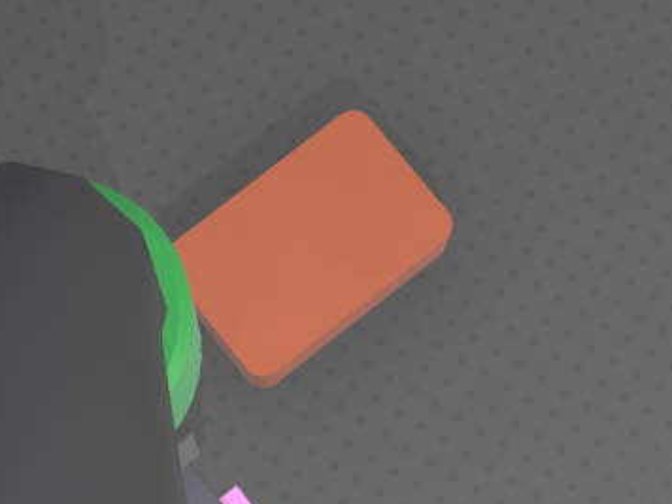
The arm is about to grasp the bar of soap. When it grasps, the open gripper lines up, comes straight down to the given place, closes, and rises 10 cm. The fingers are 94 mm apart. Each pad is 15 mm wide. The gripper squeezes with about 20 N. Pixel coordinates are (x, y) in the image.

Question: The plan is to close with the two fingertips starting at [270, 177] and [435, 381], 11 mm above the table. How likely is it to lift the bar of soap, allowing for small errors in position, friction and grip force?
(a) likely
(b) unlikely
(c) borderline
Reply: c
